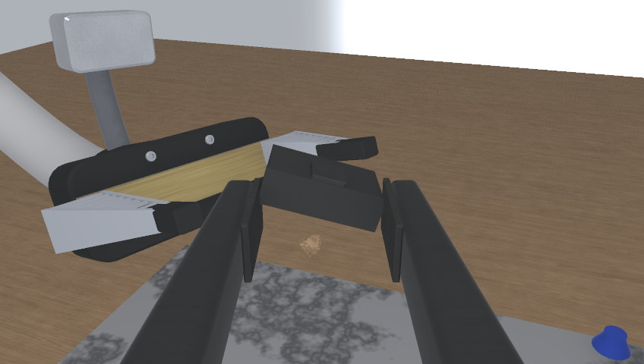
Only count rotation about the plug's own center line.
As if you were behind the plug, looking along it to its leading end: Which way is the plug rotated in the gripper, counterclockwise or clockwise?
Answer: Clockwise
